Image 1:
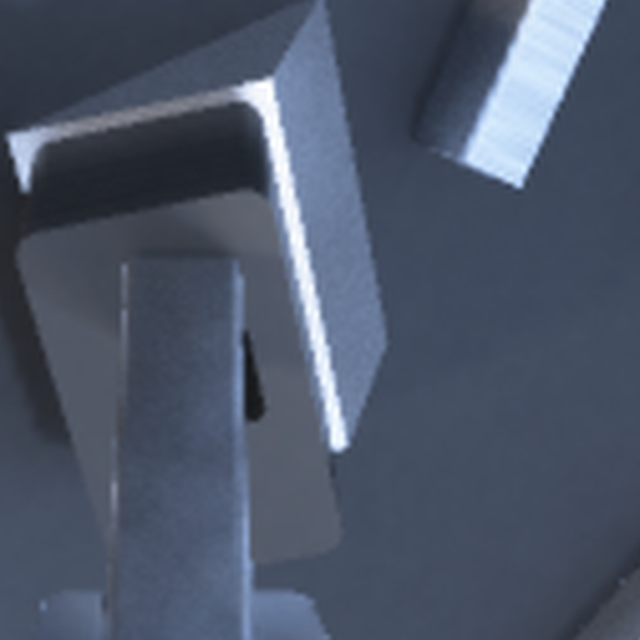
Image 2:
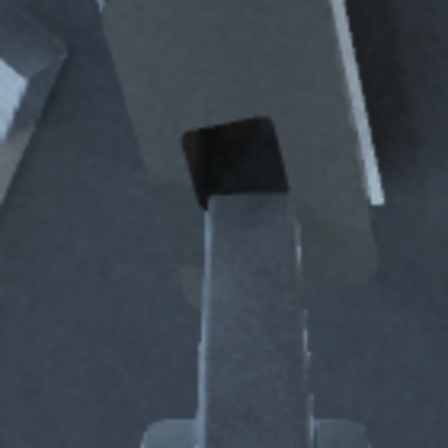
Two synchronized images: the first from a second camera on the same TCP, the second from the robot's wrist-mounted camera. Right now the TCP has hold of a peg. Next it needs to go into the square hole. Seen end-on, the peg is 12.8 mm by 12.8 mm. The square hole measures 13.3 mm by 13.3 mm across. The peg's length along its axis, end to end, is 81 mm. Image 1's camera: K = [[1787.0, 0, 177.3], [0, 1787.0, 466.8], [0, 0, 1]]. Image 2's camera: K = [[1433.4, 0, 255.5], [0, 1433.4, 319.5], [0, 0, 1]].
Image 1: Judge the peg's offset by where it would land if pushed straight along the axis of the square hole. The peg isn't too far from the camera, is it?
No, it isn't.
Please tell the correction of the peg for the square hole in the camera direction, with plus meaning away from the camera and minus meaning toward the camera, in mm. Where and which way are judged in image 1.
+11 mm
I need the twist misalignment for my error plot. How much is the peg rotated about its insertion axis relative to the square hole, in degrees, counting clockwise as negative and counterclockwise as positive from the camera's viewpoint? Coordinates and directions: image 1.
-13°
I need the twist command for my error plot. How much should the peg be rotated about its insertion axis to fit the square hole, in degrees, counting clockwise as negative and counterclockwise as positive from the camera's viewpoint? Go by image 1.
13°
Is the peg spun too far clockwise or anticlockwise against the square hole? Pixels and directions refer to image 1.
clockwise
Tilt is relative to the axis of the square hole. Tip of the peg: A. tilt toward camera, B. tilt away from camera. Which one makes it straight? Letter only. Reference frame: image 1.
B
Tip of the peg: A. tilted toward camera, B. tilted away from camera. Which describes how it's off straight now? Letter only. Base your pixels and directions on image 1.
A
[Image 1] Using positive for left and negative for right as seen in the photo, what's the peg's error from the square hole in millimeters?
+2 mm
